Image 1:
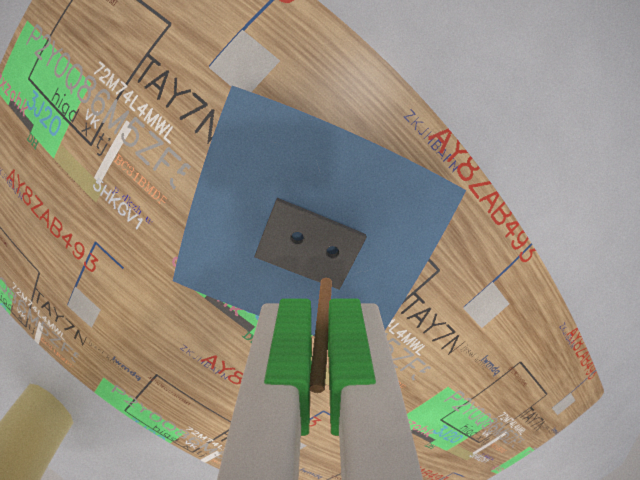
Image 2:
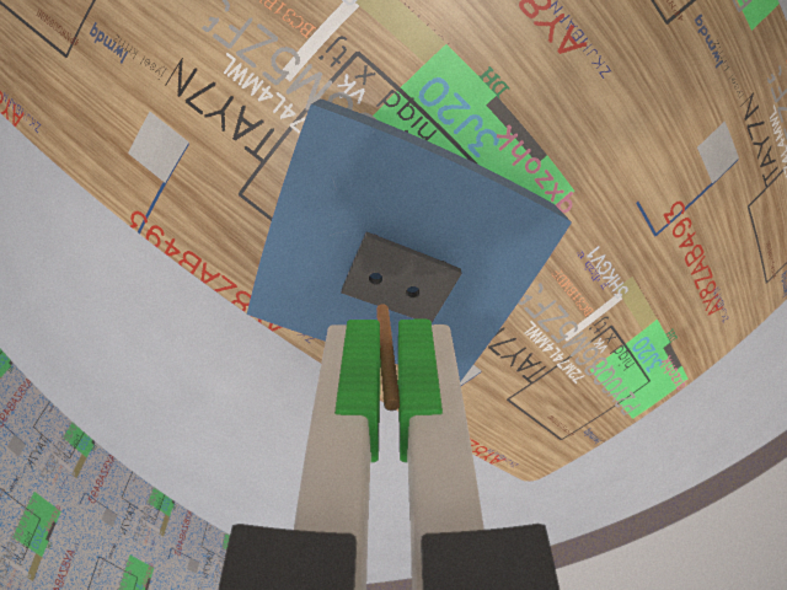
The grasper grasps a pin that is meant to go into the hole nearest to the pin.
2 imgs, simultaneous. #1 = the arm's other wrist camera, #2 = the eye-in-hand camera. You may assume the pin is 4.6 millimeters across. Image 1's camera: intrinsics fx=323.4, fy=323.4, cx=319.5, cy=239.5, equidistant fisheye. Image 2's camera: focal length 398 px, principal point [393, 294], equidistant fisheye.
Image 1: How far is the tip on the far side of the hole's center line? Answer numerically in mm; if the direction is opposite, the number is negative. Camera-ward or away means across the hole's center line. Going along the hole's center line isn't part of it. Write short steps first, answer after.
Image 1: tip at [326, 281], hole at [332, 252]
Image 2: tip at [382, 309], hole at [375, 279]
Let g be the gap along the axis, d the offset away from image 1's camera, and s the offset to the right in image 1
s ≈ -3.6 mm
In image 1 it looks 11.6 mm out along the axis: 0.4 g + 0.92 d + 0.03 s = 11.6
In image 2 it looks 11.2 mm out along the axis: 0.52 g - 0.85 d + 0.12 s = 11.2
Solving: g = 25.2 mm, d = 1.8 mm
So: +1.8

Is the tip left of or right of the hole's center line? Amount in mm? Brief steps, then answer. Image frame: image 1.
Tip at [326, 281], hole at [332, 252]
Gap along the axis ≈ 25.2 mm
Pushed straight in, it lands at [325, 256]
Its miss has a component of 7.5 px left
Scale that way ≈ 2.12 px/mm
Offset = 7.5 / 2.12 = 3.5 mm
So: left, 3.5 mm

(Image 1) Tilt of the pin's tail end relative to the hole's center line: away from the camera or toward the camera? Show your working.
If it were straight, the pin would be seen about 29° from end-on
It's seen about 35° from end-on
Its tail end leans 35 - 29 = 6° away from the camera, so its tip points toward the camera
So: away

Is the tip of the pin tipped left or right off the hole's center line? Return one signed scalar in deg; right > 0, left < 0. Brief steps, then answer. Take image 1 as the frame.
Tip at [326, 281]
50 mm back along its center line: [317, 381]
If it were straight, that would be at [329, 369]
The difference has a component of 13.1 px left
At about 3.62 px/mm, that's 13.1 / 3.62 = 3.6 mm
Its tail end leans asin(3.6 / 50) = 4° that way, so its tip points right
So: +4
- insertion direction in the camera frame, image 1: [0.00, -0.37, 0.93]
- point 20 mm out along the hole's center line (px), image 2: [374, 305]
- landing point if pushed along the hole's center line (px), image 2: [383, 275]
